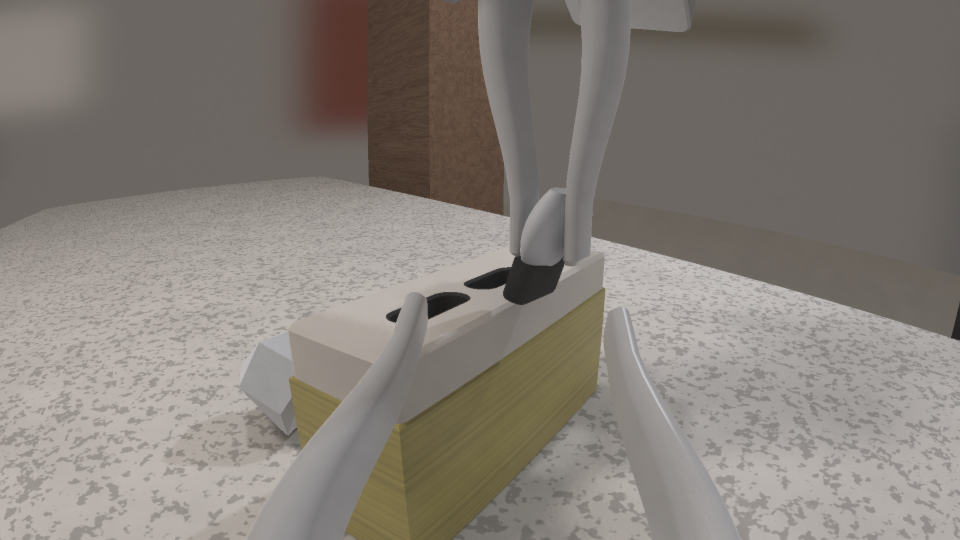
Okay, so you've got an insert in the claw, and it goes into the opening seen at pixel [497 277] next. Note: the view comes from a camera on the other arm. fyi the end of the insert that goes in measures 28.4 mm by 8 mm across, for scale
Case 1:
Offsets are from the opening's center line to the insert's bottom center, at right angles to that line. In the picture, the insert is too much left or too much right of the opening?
Too much right

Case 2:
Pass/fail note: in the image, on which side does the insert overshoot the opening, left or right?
Right

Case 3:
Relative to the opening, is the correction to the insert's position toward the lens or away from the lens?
Away from the lens

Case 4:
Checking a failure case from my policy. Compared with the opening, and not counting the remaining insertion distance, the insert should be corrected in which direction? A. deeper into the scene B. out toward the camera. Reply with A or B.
A

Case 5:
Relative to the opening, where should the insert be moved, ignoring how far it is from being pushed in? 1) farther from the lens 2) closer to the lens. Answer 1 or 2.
1

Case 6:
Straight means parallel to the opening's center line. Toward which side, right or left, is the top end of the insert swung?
right

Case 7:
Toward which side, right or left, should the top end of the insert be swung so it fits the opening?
left

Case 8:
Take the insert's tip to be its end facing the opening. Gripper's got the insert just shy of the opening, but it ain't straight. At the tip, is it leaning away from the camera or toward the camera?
Away
